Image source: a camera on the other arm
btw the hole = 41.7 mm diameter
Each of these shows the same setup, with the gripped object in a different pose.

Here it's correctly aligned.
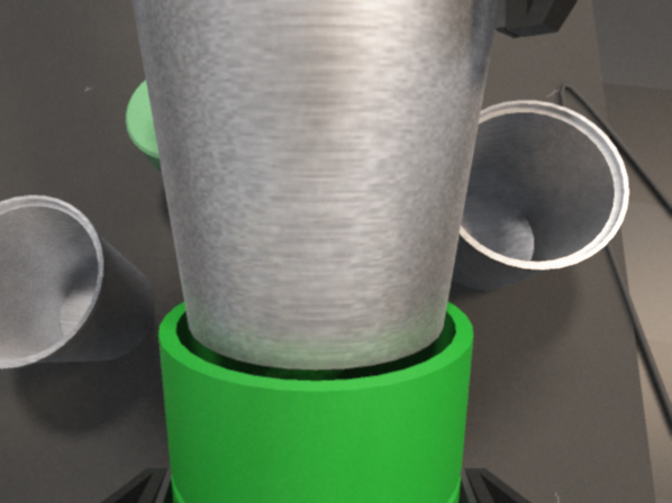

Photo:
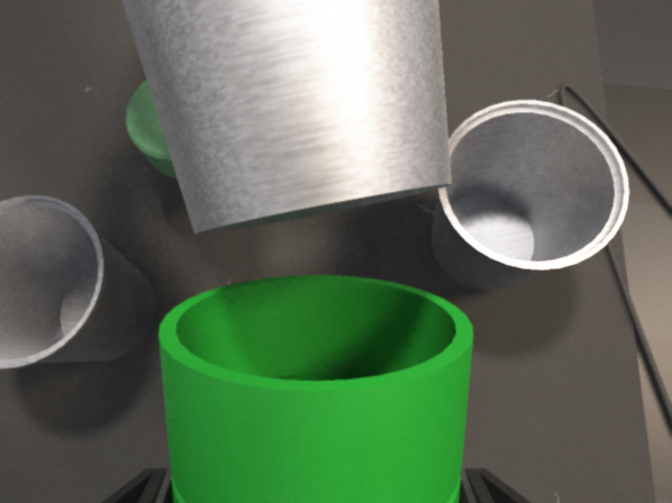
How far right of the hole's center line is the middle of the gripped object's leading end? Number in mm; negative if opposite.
0.9

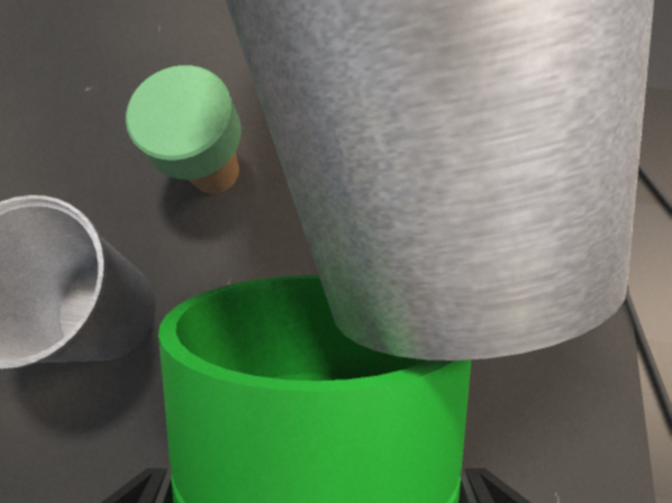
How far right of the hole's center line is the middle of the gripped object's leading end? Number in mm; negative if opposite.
21.5

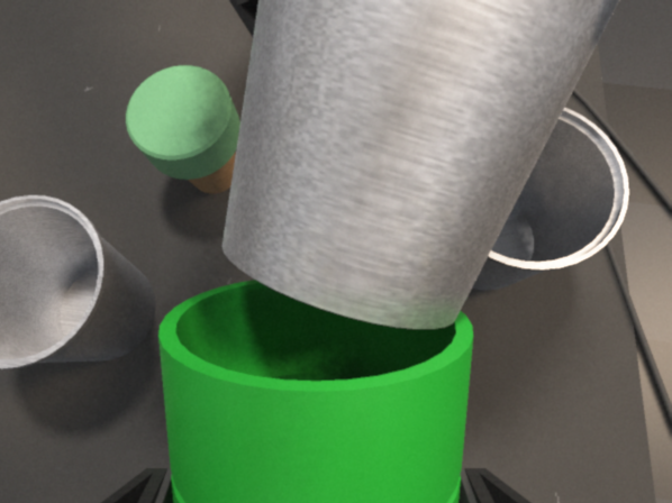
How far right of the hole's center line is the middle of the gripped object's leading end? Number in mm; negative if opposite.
3.7

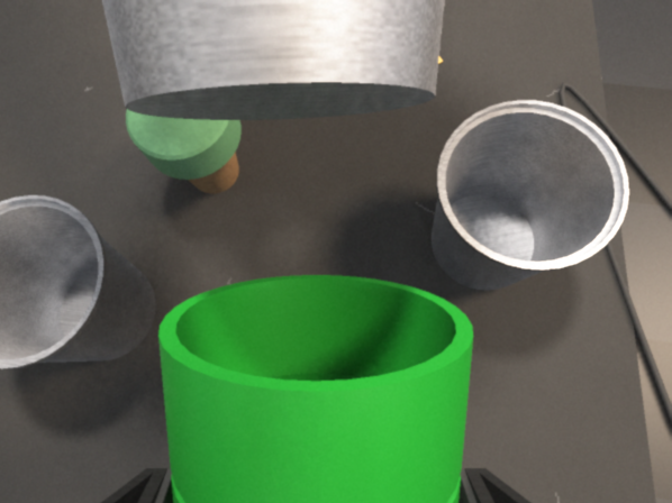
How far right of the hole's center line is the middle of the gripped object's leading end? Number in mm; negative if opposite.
-4.4

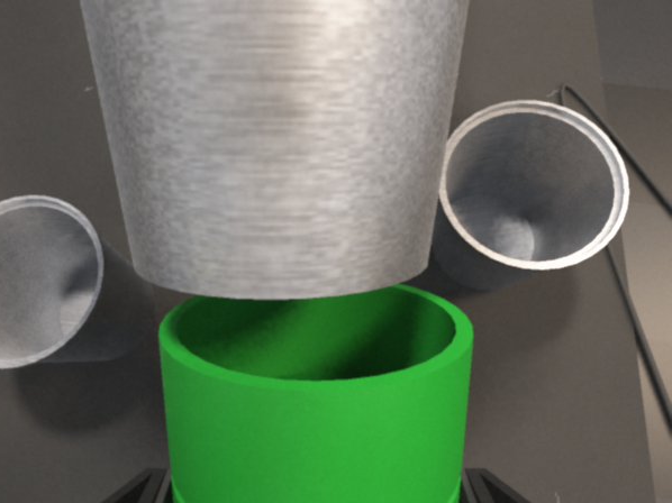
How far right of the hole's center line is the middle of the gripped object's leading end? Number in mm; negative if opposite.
-4.5

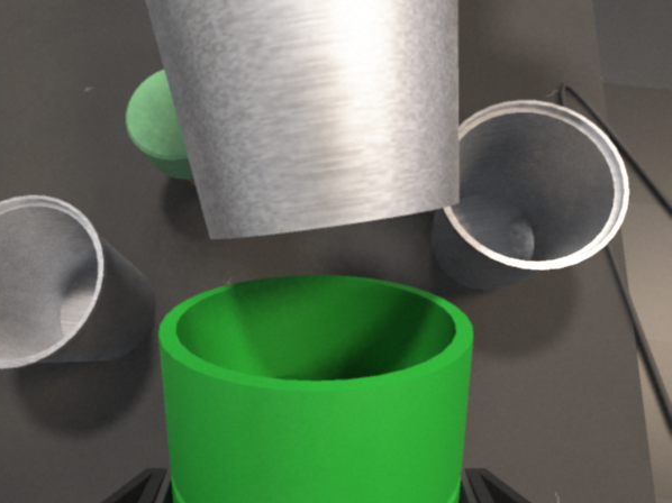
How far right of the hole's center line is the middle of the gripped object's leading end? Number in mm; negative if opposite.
2.6

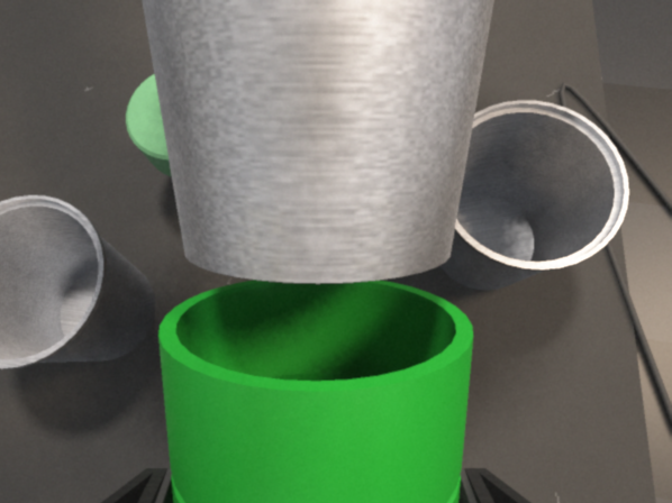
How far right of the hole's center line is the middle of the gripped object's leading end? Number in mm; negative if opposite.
0.2
